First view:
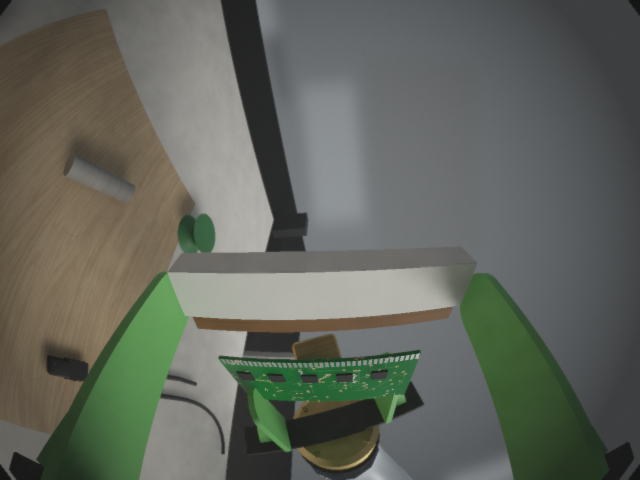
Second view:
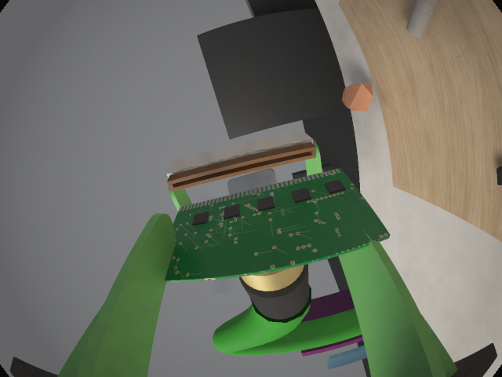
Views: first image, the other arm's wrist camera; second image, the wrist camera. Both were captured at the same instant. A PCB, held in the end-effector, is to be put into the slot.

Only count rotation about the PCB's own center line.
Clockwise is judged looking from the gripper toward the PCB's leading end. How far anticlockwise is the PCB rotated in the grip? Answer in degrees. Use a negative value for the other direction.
16.3
